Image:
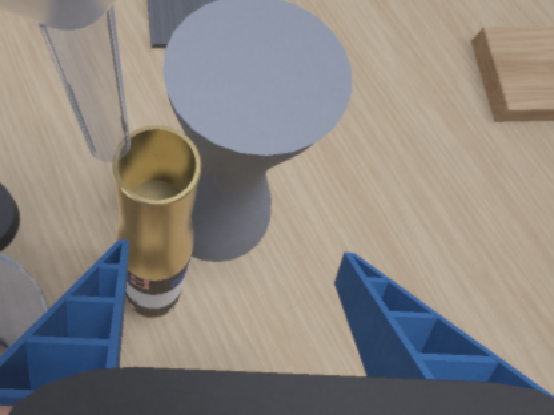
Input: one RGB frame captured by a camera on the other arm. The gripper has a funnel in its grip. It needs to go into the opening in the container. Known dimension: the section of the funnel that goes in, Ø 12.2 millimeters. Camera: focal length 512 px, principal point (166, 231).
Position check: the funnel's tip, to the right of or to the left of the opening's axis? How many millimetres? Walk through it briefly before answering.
Tip at (109, 142), opening at (157, 163)
Gap along the axis ≈ 11.7 mm
Pushed straight in, it lands at (112, 165)
Its miss has a component of 44.3 px to the left
Scale that way ≈ 3.99 px/mm
Offset = 44.3 / 3.99 = 11.1 mm
Answer: left, 11.1 mm
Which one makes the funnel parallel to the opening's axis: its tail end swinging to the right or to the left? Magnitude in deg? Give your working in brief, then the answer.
Tip at (109, 142)
30 mm back along its center line: (87, 59)
If it were straight, that would be at (96, 58)
The difference has a component of 9.4 px to the left
At about 5.8 px/mm, that's 9.4 / 5.8 = 1.6 mm
Its tail end leans asin(1.6 / 30) = 3° that way, so its tip points to the right
Answer: right, 3°
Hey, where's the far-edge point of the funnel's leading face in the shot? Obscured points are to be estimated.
(108, 124)
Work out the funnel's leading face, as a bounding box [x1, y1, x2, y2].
[88, 124, 130, 162]
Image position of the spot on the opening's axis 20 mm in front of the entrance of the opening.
(158, 121)
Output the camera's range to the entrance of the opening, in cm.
13.0 cm
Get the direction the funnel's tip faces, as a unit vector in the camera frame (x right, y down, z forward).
[0.02, 0.32, 0.95]
